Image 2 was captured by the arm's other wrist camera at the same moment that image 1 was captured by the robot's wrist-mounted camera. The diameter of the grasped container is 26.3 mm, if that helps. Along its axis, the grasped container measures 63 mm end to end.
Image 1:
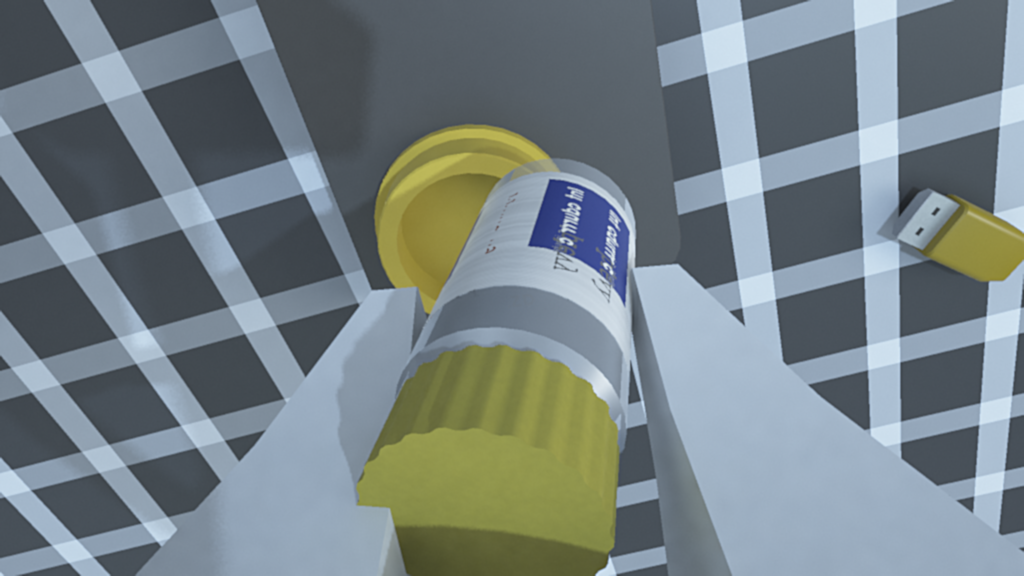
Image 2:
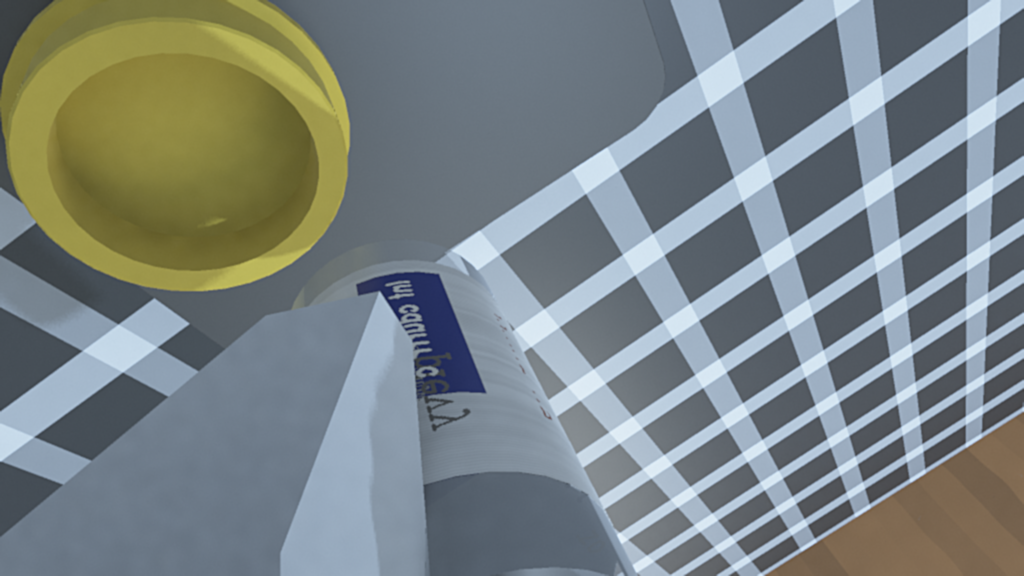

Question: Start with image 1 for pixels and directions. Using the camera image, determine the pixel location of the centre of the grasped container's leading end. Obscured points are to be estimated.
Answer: (558, 226)
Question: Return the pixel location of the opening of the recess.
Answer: (474, 245)
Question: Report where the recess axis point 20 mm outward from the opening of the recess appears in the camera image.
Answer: (472, 292)
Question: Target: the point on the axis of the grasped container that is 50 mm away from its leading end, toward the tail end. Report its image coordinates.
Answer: (506, 428)
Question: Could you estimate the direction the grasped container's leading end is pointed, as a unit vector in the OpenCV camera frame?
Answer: [0.17, -0.52, 0.84]
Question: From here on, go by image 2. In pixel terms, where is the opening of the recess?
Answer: (193, 173)
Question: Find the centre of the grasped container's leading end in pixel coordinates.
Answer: (394, 325)
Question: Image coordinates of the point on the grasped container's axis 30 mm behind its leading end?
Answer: (436, 496)
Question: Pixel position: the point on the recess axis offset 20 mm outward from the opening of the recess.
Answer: (196, 257)
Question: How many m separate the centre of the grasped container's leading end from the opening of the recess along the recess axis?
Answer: 0.0274 m
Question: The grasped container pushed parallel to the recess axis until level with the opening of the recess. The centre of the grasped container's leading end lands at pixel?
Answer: (355, 211)
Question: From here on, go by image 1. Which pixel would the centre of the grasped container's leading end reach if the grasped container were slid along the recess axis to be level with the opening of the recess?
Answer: (547, 169)
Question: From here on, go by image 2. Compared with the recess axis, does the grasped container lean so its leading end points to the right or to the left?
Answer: Right
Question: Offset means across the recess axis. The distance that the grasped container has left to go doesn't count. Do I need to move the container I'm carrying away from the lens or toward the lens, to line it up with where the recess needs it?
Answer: I need to move it toward the lens.
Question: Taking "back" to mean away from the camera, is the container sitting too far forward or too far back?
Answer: too far back
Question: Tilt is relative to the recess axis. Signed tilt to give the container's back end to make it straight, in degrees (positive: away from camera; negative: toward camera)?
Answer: +11°
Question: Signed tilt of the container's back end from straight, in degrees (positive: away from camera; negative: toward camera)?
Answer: -11°
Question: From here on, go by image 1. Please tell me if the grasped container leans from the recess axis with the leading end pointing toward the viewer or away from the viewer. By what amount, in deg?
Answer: Toward, 1°
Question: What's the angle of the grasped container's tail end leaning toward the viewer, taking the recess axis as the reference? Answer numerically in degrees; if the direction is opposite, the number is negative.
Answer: -1
